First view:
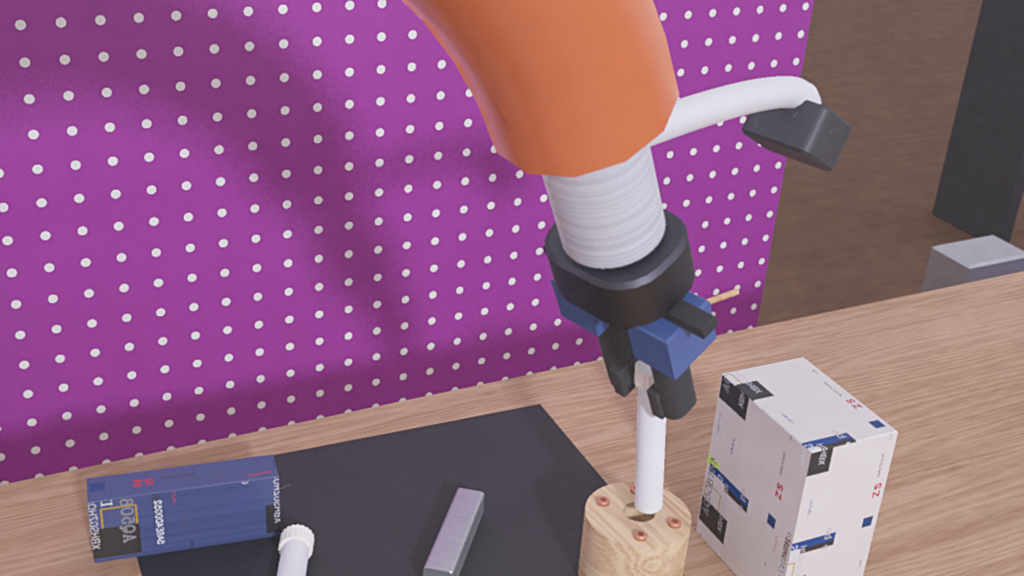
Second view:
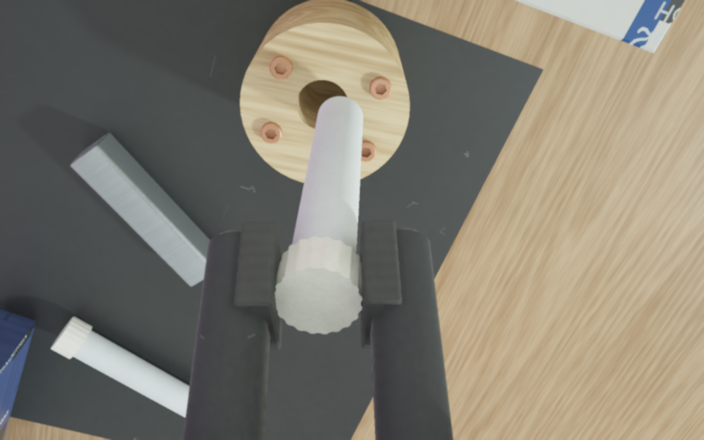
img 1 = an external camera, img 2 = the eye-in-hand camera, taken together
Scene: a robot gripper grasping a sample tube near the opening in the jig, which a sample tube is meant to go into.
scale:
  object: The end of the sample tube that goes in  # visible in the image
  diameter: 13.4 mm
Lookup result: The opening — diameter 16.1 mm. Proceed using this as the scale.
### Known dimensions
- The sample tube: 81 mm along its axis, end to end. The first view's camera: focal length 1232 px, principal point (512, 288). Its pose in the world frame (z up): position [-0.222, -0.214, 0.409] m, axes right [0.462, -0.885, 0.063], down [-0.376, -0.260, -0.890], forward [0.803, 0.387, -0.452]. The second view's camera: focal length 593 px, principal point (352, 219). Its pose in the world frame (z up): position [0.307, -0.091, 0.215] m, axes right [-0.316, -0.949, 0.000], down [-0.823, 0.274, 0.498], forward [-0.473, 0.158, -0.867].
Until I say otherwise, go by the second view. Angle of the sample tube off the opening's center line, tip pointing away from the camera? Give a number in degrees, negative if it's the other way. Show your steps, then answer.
If it were straight, the sample tube would be seen about 20° from end-on
It's seen about 25° from end-on
Its rear end leans 25 - 20 = 5° away from the camera, so its tip points towards the camera
So: -5
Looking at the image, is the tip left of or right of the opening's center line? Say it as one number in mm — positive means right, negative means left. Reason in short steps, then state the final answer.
Tip at (340, 116), opening at (322, 105)
Gap along the axis ≈ 7.2 mm
Pushed straight in, it lands at (340, 108)
Its miss has a component of 18.4 px right
Scale that way ≈ 3.26 px/mm
Offset = 18.4 / 3.26 = 5.6 mm
So: +5.6
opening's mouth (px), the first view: (639, 511)
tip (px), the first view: (648, 506)
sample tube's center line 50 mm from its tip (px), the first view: (651, 421)
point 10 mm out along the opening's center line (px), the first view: (641, 495)
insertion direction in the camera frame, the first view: [-0.06, 0.89, 0.45]
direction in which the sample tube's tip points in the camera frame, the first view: [0.03, 0.88, 0.48]
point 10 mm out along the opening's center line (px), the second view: (321, 116)
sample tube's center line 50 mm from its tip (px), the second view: (328, 210)
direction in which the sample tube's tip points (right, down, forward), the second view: [0.04, -0.57, 0.82]
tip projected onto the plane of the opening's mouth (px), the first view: (646, 517)
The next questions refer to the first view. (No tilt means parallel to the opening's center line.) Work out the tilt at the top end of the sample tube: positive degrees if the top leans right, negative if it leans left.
-5°
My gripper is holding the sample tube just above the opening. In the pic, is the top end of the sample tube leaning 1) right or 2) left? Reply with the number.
2
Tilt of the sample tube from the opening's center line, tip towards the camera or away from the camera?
away
